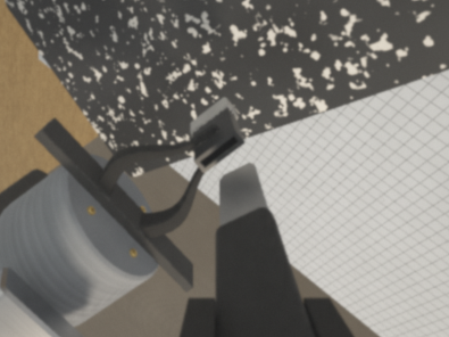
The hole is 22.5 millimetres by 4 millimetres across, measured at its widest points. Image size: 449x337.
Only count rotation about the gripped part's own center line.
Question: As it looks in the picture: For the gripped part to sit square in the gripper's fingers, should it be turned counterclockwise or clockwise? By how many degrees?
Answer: Clockwise, 26.7°

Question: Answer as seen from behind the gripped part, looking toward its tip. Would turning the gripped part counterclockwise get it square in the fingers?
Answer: No
